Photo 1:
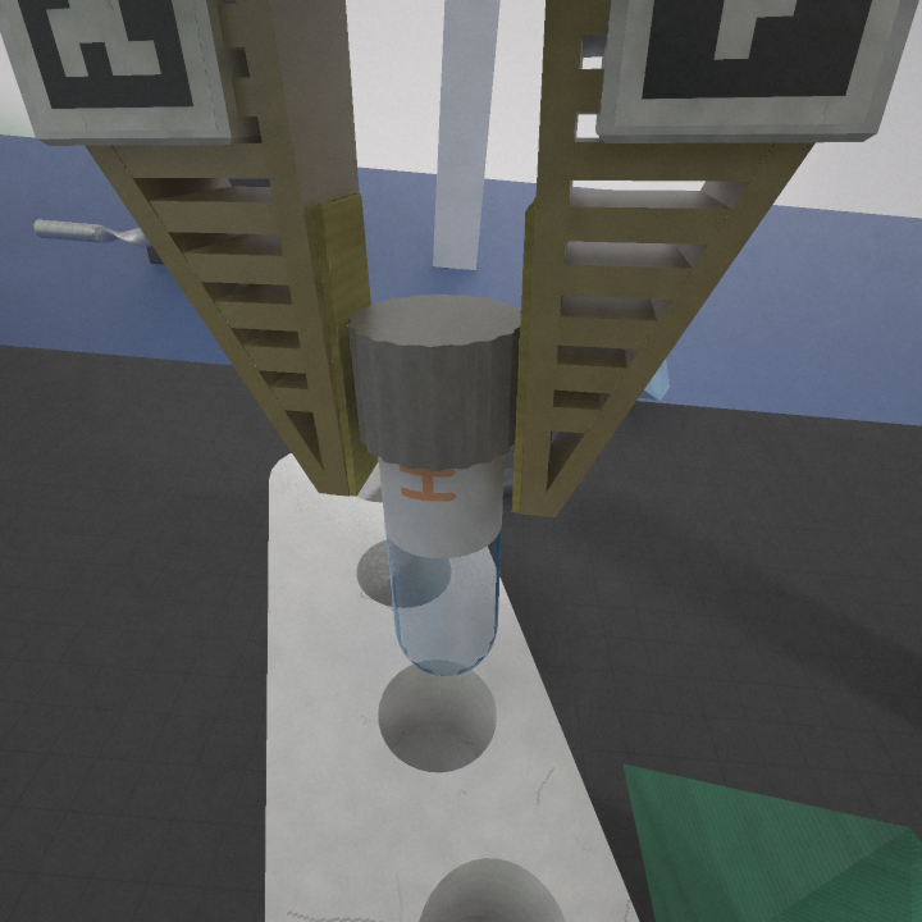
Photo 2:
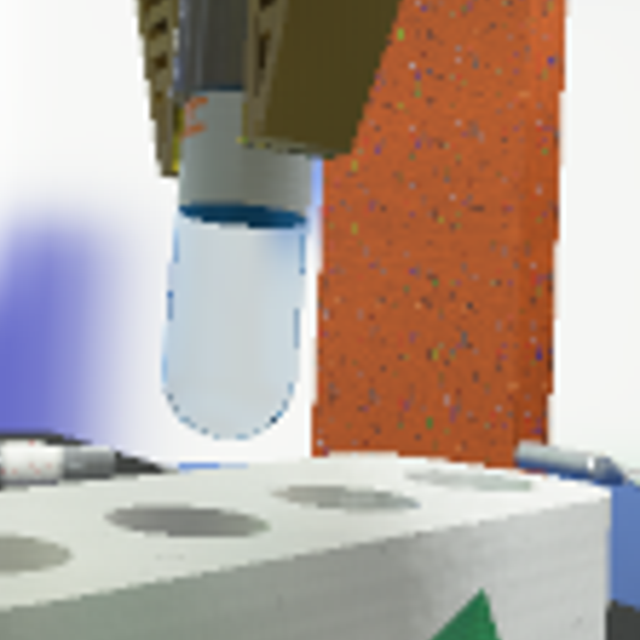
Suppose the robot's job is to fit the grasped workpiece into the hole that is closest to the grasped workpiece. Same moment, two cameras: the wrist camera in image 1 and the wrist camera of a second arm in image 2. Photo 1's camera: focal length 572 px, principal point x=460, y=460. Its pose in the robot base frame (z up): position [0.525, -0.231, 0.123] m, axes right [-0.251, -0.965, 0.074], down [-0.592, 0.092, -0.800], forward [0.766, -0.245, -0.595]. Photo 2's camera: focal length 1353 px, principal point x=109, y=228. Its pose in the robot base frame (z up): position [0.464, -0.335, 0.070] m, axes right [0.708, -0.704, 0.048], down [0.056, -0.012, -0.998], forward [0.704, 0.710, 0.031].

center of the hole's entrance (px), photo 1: x=437, y=711
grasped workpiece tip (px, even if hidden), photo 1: x=447, y=656
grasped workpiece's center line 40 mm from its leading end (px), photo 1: x=439, y=391
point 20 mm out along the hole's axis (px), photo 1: x=446, y=623
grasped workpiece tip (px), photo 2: x=222, y=439
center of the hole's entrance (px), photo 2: x=186, y=521
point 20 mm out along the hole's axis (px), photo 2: x=195, y=324
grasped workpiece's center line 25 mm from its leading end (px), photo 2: x=243, y=201
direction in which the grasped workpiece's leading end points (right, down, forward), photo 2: [-0.10, 0.98, -0.16]
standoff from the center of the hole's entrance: 0.008 m
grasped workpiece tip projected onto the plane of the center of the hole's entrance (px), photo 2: x=219, y=520
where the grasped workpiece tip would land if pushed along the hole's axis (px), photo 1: x=444, y=689

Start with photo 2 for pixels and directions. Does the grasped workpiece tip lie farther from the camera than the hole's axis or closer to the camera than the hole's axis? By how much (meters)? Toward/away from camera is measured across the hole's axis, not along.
farther, 0.001 m

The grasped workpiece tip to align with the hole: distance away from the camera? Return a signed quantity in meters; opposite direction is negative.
-0.001

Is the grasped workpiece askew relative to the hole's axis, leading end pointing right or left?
left

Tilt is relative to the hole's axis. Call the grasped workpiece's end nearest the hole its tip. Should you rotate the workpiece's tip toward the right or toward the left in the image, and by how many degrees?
Toward the right, 2°

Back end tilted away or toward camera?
away

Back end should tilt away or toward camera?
toward
